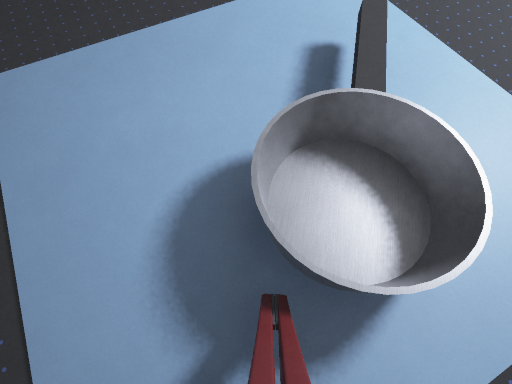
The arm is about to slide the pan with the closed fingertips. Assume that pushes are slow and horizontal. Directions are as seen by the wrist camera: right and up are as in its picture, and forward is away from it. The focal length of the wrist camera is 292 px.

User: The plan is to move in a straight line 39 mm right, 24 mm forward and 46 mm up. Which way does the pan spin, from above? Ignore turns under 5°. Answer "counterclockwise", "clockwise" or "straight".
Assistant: straight

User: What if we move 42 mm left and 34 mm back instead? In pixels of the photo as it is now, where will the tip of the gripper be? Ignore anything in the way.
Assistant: [189, 321]

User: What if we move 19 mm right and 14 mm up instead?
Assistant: [306, 271]
